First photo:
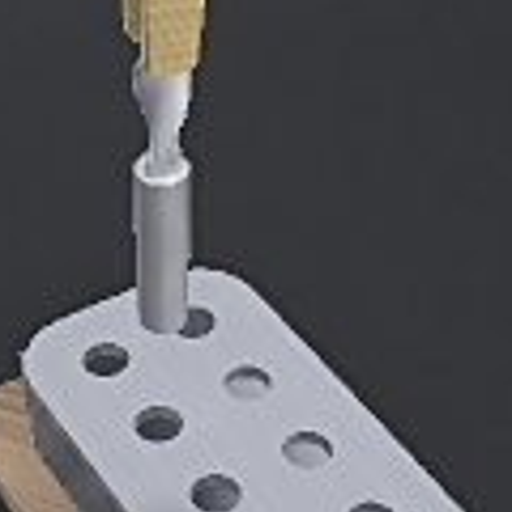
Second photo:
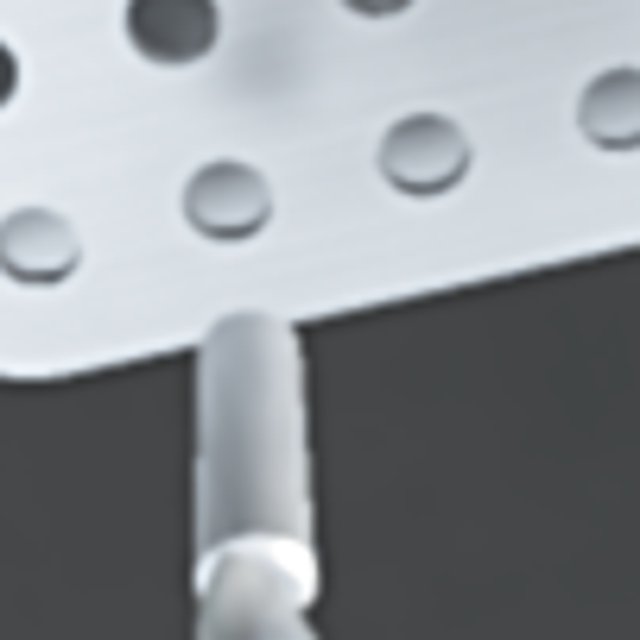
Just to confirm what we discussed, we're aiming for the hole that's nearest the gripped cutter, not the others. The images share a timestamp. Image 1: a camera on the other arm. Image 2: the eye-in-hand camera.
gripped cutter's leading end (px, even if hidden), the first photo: (162, 320)
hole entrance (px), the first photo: (158, 423)
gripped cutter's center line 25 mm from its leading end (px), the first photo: (162, 226)
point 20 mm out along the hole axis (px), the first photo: (156, 360)
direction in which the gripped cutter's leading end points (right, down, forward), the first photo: [-0.02, 0.59, 0.81]
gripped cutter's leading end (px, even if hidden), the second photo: (249, 347)
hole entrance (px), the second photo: (227, 201)
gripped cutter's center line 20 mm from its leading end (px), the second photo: (251, 457)
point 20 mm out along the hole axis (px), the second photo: (224, 285)
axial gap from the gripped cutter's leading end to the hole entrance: 34.1 mm
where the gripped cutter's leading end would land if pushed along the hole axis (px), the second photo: (250, 196)
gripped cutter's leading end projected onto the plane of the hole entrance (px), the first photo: (165, 431)
